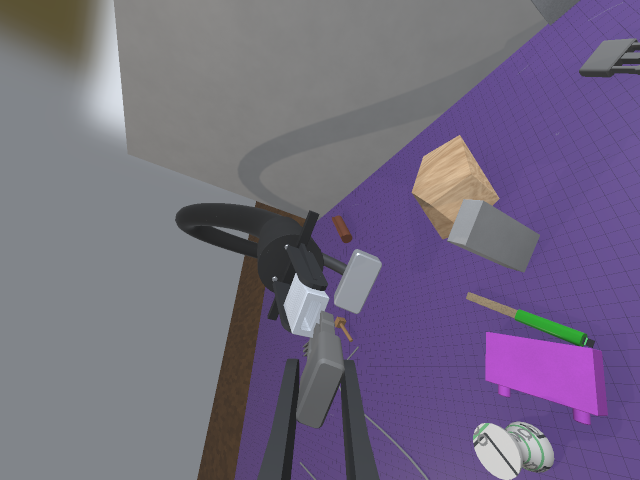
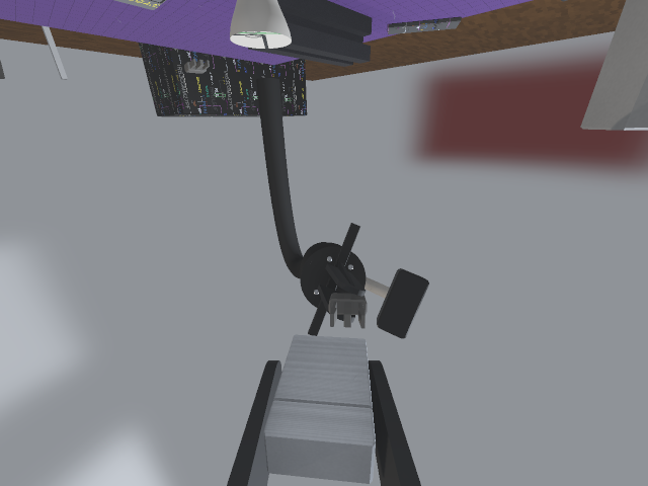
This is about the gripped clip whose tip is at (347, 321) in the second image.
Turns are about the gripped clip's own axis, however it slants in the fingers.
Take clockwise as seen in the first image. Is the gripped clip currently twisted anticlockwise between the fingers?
no
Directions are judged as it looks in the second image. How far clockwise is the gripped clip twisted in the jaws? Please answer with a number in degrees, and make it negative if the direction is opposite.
-20
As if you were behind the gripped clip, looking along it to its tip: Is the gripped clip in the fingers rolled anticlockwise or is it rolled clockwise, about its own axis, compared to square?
clockwise
